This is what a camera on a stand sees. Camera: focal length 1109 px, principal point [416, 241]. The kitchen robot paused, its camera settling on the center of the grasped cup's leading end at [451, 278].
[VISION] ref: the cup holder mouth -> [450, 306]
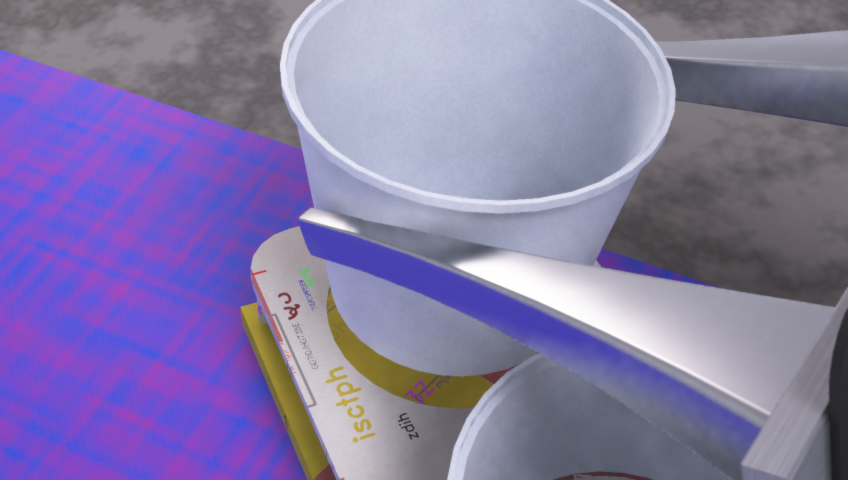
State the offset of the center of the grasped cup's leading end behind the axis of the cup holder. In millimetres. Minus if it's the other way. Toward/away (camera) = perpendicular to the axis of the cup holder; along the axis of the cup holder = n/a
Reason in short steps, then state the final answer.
Leading end at [451, 278], cup holder at [450, 306]
Gap along the axis ≈ 9.1 mm
Pushed straight in, it lands at [447, 305]
Its miss has a component of 1.4 px away from the viewer
Scale that way ≈ 3.25 px/mm
Offset = 1.4 / 3.25 = 0.4 mm
So: 0.4

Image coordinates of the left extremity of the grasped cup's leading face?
[332, 263]

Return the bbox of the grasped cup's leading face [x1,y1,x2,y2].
[330, 195, 570, 376]

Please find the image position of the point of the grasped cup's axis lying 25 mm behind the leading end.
[461, 200]

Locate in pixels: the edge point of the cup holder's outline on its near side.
[437, 406]

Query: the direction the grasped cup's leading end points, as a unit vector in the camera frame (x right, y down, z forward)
[-0.06, 0.69, 0.72]
